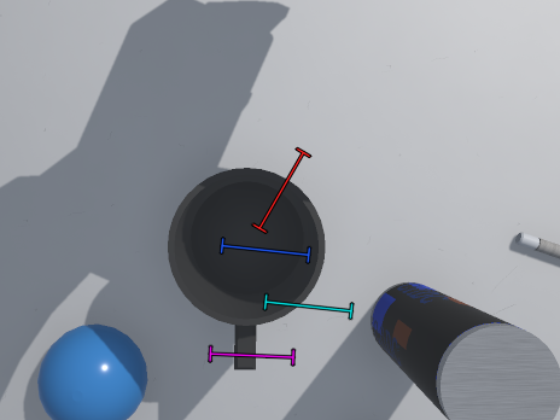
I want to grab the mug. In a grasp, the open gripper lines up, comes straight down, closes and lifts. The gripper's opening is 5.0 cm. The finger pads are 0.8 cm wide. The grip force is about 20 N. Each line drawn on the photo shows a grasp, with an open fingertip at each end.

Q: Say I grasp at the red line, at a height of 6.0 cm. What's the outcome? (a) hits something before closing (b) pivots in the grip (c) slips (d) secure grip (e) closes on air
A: d
